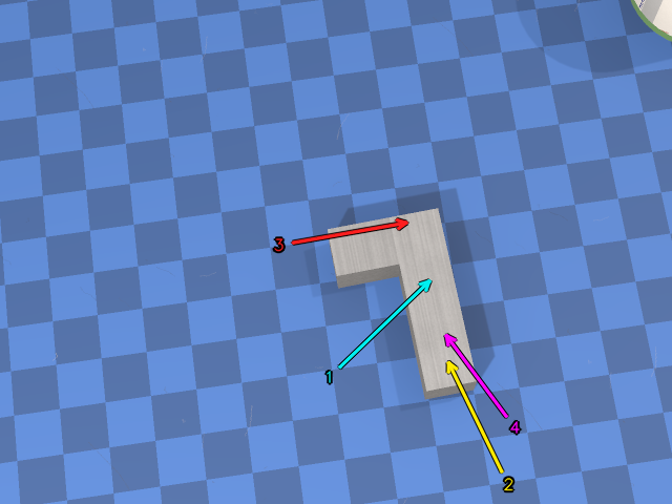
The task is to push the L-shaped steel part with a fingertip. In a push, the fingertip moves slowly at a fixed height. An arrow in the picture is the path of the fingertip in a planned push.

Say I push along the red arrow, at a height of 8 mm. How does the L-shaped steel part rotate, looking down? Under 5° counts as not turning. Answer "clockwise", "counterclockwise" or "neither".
clockwise
